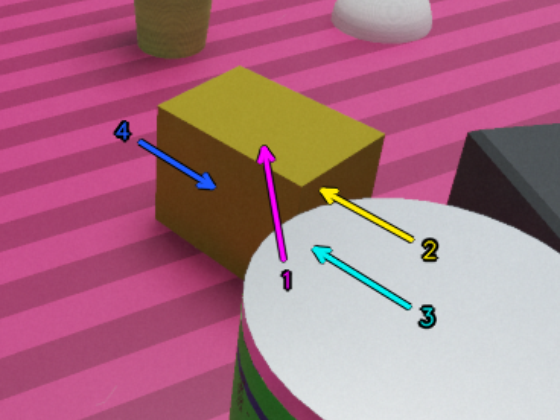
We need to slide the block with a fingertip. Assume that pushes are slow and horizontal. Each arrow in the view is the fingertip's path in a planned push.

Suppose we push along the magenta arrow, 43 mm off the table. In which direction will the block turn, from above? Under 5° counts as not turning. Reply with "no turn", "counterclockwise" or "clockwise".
counterclockwise
